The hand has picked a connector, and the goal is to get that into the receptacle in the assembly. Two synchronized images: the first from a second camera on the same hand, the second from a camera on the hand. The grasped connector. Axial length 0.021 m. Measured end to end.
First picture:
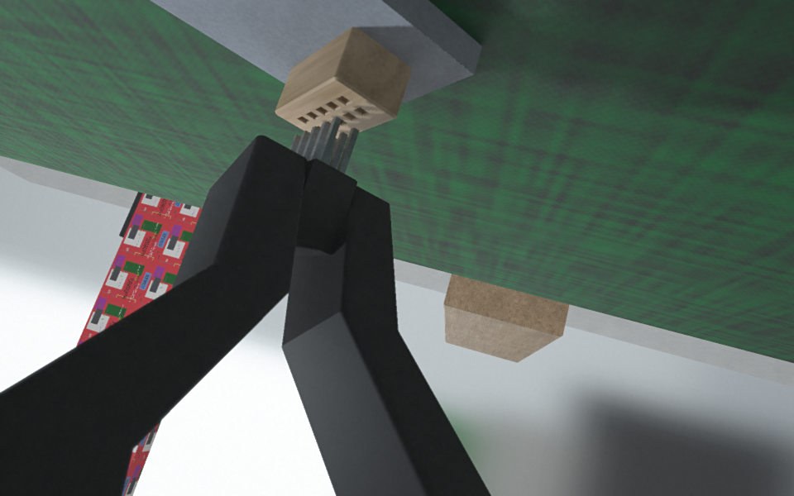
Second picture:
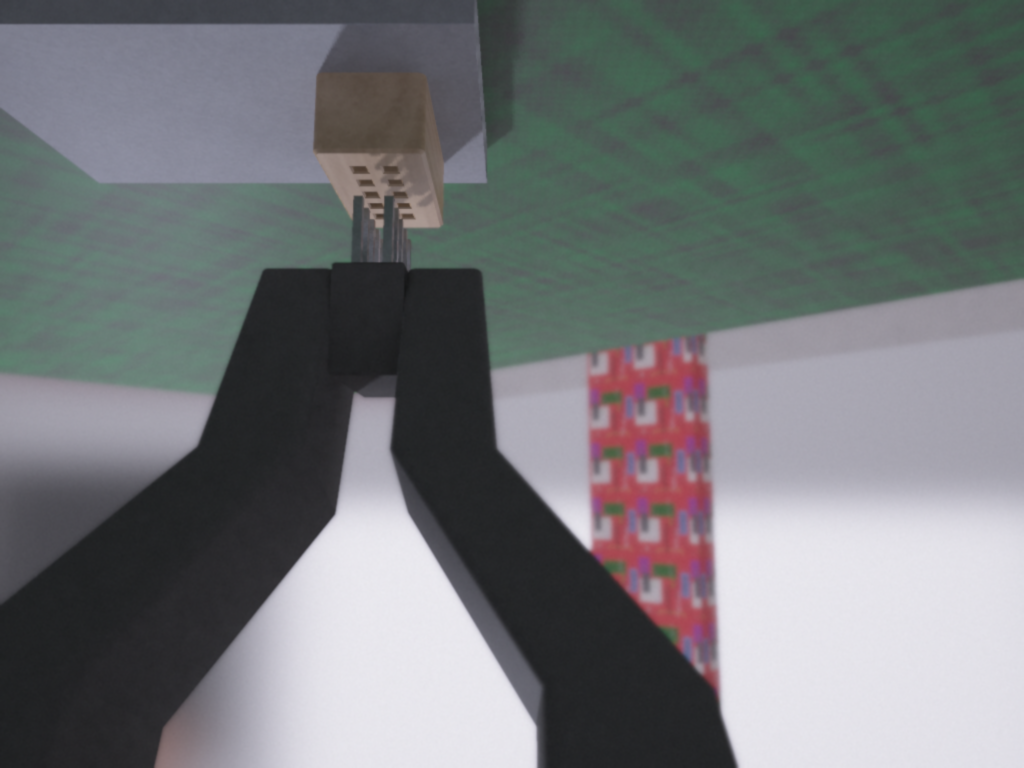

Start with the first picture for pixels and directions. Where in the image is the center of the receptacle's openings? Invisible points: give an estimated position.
(331, 116)
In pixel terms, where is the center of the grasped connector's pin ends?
(325, 133)
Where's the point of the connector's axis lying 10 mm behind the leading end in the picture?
(306, 186)
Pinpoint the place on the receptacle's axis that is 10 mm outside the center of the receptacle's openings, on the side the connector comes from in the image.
(312, 168)
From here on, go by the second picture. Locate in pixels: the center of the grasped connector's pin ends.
(384, 220)
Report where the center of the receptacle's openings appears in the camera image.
(385, 194)
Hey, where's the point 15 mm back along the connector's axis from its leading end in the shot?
(381, 338)
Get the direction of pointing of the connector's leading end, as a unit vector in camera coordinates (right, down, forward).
[0.00, -0.99, 0.16]
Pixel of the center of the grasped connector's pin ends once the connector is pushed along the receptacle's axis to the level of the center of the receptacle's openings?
(385, 195)
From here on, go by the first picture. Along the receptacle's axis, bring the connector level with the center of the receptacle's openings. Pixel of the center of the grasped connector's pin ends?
(331, 116)
